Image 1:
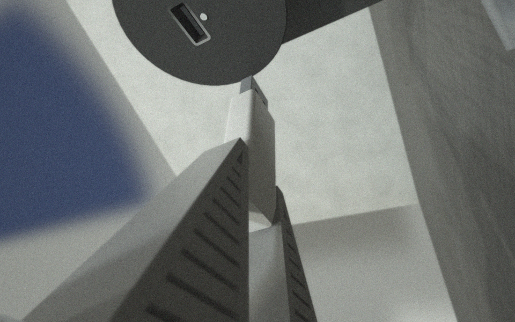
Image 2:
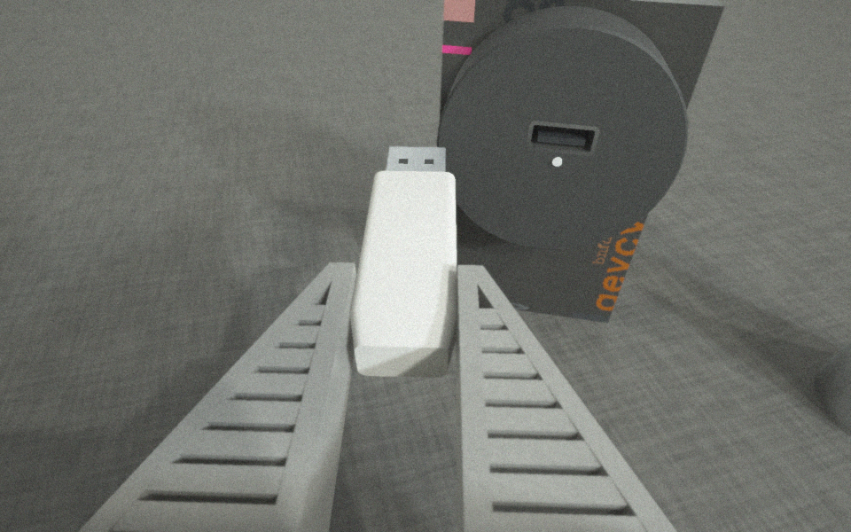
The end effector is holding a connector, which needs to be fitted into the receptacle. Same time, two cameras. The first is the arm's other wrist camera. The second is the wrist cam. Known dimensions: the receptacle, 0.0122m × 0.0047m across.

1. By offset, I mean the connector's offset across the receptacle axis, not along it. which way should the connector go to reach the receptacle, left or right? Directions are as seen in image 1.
left
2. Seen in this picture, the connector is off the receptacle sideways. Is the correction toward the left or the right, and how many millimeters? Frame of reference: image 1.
Toward the left, 24 mm
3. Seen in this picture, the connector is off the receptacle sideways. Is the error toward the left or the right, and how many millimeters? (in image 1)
Toward the right, 24 mm
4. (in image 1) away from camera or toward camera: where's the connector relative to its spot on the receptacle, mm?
away from camera, 19 mm
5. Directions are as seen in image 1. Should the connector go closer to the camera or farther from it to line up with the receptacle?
Closer
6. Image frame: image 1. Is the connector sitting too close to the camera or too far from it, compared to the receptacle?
Too far
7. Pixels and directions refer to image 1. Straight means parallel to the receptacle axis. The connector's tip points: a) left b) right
b
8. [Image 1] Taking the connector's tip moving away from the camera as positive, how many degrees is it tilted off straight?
10°
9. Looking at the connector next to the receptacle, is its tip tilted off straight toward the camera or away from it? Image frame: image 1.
Its tip is tilted off away from the camera.
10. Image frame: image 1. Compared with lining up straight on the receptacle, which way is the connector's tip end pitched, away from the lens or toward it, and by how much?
Away from the lens, 10°
